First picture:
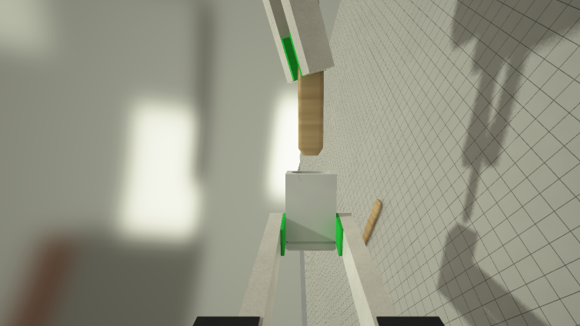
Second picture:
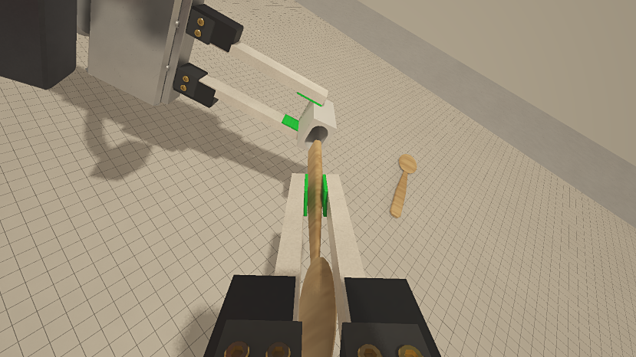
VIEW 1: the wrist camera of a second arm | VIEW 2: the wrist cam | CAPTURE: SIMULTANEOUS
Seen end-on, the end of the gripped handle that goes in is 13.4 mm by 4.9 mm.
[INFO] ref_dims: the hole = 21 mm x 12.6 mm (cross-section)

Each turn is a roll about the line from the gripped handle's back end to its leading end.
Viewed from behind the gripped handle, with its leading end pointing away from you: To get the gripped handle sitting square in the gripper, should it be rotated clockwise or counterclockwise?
Counterclockwise
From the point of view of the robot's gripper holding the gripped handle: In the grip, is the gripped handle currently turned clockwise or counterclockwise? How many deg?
Clockwise, 26.1 deg
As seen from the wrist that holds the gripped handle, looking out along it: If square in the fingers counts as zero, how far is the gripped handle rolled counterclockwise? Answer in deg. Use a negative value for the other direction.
-26.1
